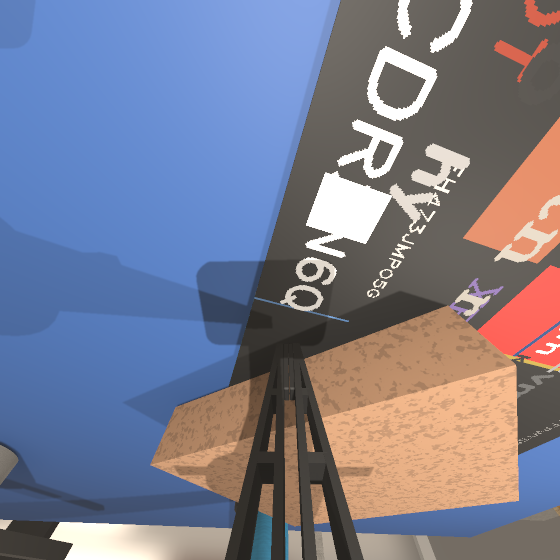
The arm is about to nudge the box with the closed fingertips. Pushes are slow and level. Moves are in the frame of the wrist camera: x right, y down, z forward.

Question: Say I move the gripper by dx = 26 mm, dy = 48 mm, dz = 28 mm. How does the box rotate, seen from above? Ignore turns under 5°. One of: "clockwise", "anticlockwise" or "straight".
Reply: straight

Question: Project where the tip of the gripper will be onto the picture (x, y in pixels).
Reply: (325, 406)

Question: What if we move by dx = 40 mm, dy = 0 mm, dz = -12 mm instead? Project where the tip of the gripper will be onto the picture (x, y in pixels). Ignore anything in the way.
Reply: (375, 358)

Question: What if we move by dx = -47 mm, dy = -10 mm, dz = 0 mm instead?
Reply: (198, 330)
